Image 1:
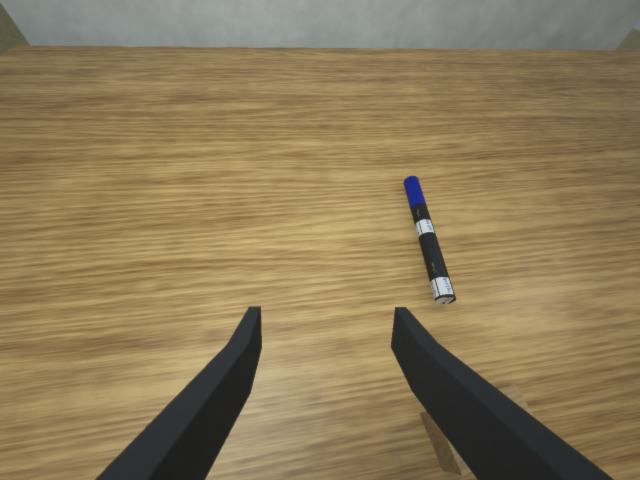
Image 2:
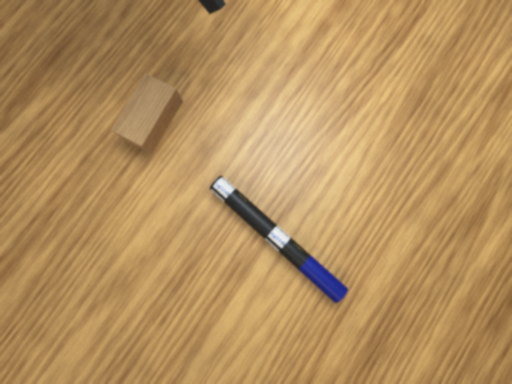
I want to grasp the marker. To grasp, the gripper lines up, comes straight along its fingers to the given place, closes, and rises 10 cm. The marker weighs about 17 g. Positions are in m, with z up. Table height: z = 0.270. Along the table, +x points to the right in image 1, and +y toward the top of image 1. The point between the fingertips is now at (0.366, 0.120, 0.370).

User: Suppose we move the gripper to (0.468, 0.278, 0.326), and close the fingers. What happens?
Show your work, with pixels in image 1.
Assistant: Open fingertips: (406, 167) and (464, 169)
Their height above the table: 0.056 m
Way in: clear.
Between the pads: nothing. They close 0.042 m to the side of it.
Answer: The fingers miss it, and close on air.

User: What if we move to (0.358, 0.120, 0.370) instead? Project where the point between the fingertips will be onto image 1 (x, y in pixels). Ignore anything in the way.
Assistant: (308, 327)

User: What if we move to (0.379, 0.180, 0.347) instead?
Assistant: (345, 241)
